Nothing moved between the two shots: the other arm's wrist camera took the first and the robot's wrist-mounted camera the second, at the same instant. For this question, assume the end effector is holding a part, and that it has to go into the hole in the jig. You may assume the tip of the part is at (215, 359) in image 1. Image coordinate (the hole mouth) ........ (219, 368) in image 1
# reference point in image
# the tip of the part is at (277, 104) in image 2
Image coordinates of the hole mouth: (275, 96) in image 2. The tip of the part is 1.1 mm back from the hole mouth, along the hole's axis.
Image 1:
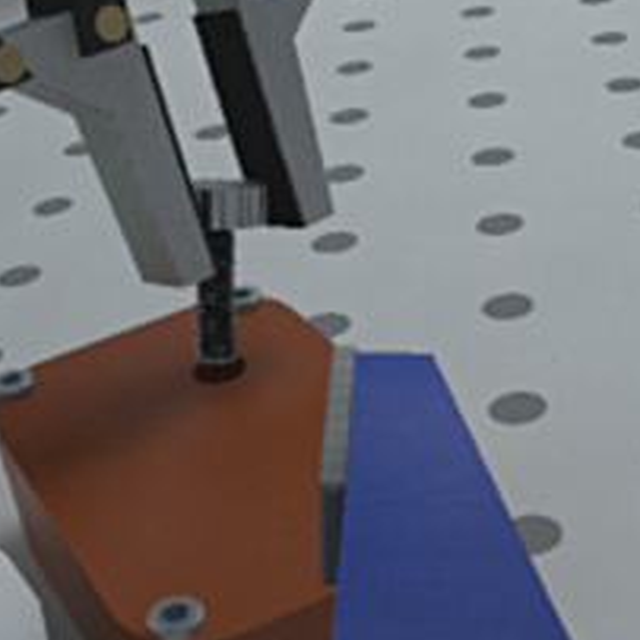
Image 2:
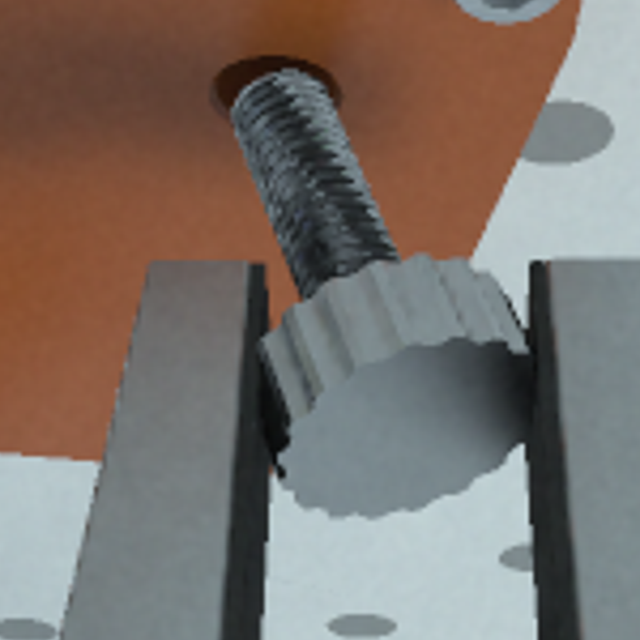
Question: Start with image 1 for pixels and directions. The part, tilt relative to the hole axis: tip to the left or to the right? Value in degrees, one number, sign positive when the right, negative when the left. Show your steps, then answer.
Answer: Tip at (215, 359)
20 mm back along its center line: (215, 217)
If it were straight, that would be at (188, 232)
The difference has a component of 29.5 px to the right
At about 7.33 px/mm, that's 29.5 / 7.33 = 4.0 mm
Its tail end leans asin(4.0 / 20) = 12° that way, so its tip points to the left
Answer: -12
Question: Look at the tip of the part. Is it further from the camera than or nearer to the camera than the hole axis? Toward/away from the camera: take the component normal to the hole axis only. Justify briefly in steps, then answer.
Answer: Image 1: tip at (215, 359), hole at (219, 368)
Image 2: tip at (277, 104), hole at (275, 96)
Let g be the gap along the axis, d the offset away from image 1's camera, and s the offset to the right in image 1
s ≈ -0.2 mm
In image 1 it looks 1.3 mm out along the axis: 0.87 g + 0.5 d = 1.3
In image 2 it looks 0.5 mm out along the axis: 0.81 g - 0.53 d + 0.25 s = 0.5
Solving: g = 1.1 mm, d = 0.7 mm
Answer: further
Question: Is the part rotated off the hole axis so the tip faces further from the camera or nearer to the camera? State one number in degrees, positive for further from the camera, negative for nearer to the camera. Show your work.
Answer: If it were straight, the part would be seen about 60° from end-on
It's seen about 78° from end-on
Its tail end leans 78 - 60 = 18° further from the camera, so its tip points nearer to the camera
Answer: -18
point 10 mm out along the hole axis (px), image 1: (205, 306)
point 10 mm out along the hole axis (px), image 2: (269, 239)
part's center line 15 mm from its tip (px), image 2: (356, 291)
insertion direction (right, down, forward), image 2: [0.01, -0.82, 0.57]
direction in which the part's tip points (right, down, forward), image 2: [-0.31, -0.68, 0.67]
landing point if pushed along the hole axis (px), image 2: (278, 88)
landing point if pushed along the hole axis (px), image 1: (217, 366)
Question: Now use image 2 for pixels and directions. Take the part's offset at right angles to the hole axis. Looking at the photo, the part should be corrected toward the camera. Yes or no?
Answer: No
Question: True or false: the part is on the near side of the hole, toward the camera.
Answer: True
